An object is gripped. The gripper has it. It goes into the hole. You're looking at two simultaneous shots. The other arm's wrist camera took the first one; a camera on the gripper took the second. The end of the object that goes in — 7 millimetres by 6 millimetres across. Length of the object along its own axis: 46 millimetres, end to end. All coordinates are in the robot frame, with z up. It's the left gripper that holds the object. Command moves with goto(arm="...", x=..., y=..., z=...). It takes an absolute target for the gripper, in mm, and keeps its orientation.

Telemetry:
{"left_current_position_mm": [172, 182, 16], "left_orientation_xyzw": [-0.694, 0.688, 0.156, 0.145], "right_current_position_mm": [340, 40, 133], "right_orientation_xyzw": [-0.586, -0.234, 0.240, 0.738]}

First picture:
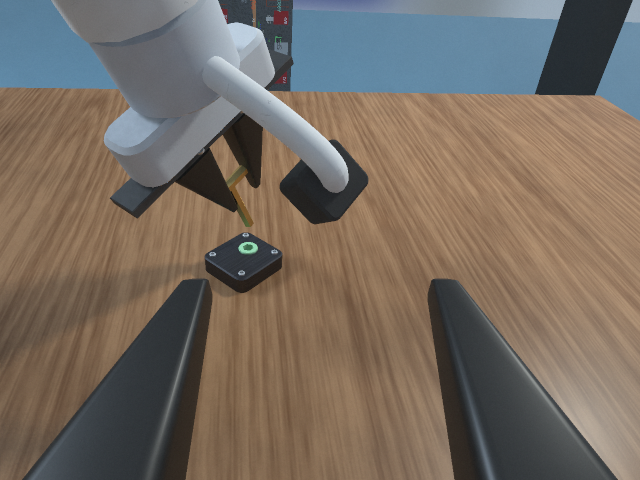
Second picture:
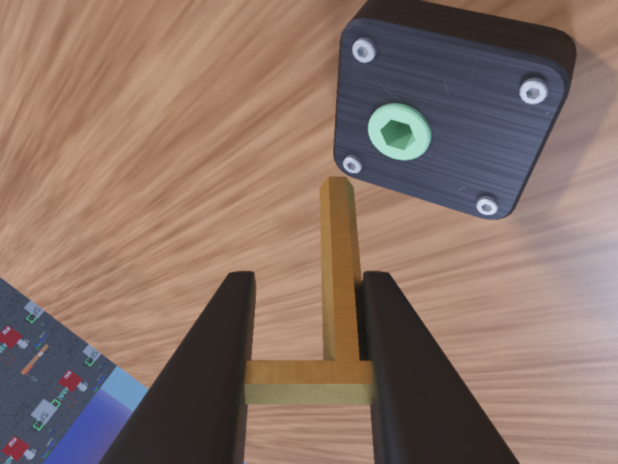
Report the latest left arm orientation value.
[-0.694, 0.688, 0.156, 0.145]
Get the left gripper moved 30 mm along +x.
goto(arm="left", x=202, y=182, z=16)
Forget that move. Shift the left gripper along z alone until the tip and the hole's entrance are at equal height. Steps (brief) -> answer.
Now at [172, 182, 16]
Move by [0, 0, -13]
x: 172 + 0 = 172
y: 182 + 0 = 182
z: 16 - 13 = 3
Answer: goto(arm="left", x=172, y=182, z=3)
